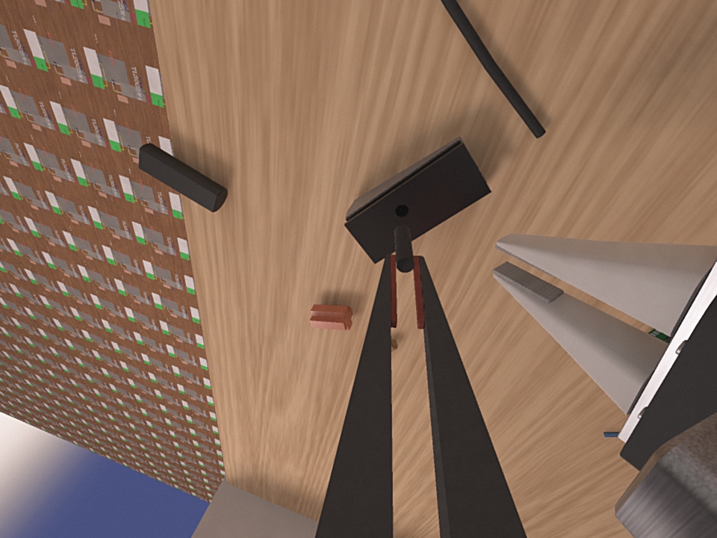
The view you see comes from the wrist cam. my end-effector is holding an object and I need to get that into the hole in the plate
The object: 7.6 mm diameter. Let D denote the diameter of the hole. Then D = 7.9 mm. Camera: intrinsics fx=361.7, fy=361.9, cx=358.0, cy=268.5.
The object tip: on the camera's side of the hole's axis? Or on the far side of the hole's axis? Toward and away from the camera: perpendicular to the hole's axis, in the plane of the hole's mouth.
Camera's side
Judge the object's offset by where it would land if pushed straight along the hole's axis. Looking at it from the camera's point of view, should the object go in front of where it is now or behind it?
behind
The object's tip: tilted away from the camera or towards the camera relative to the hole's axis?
Towards
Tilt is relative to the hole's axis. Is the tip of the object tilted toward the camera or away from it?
toward
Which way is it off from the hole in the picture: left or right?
Left
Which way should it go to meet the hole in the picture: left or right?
Right
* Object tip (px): (402, 231)
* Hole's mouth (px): (401, 210)
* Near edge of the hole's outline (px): (401, 204)
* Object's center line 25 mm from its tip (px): (404, 259)
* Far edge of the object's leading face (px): (403, 238)
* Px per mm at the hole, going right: 1.7
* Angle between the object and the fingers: 8 degrees
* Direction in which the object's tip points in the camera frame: [0.06, -0.56, 0.83]
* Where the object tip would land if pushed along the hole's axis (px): (399, 205)
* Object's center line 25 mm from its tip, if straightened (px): (404, 254)
